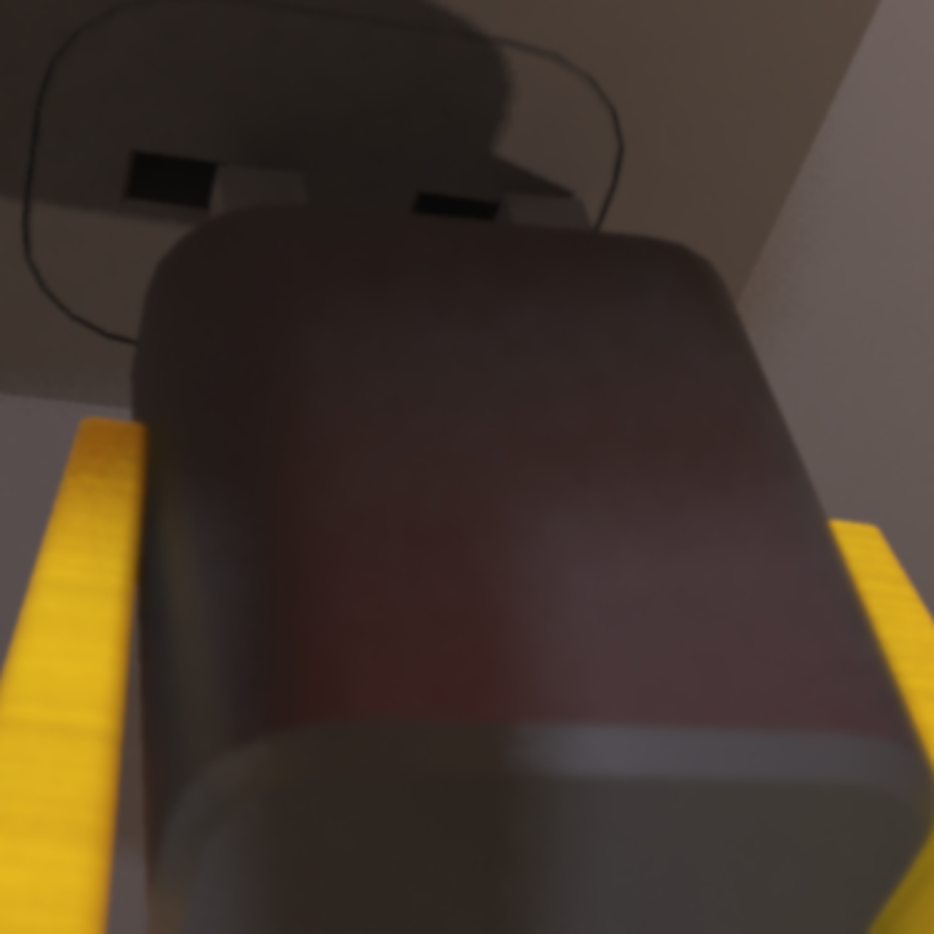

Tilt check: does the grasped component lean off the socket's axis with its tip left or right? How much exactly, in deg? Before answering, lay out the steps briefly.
Tip at (397, 199)
50 mm back along its center line: (525, 765)
If it were straight, that would be at (444, 790)
The difference has a component of 80.4 px right
At about 18.4 px/mm, that's 80.4 / 18.4 = 4.4 mm
Its rear end leans asin(4.4 / 50) = 5° that way, so its tip points left
So: Left, 5°
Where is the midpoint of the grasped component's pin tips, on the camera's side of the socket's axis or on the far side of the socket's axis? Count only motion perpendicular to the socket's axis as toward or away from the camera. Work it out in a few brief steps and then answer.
Tip at (397, 199), socket at (318, 204)
Gap along the axis ≈ 1.3 mm
Pushed straight in, it lands at (396, 188)
Its miss has a component of 11.9 px towards the camera
Scale that way ≈ 9.96 px/mm
Offset = 11.9 / 9.96 = 1.2 mm
So: Camera's side
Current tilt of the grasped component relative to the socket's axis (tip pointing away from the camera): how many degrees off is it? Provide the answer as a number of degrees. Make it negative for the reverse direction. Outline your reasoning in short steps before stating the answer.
Tip at (397, 199)
50 mm back along its center line: (525, 765)
If it were straight, that would be at (444, 790)
The difference has a component of 16.9 px towards the camera
At about 10.25 px/mm, that's 16.9 / 10.25 = 1.6 mm
Its rear end leans asin(1.6 / 50) = 2° that way, so its tip points away from the camera
So: 2
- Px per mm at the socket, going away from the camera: 9.9
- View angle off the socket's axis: 40°
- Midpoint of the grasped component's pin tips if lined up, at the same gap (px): (318, 215)
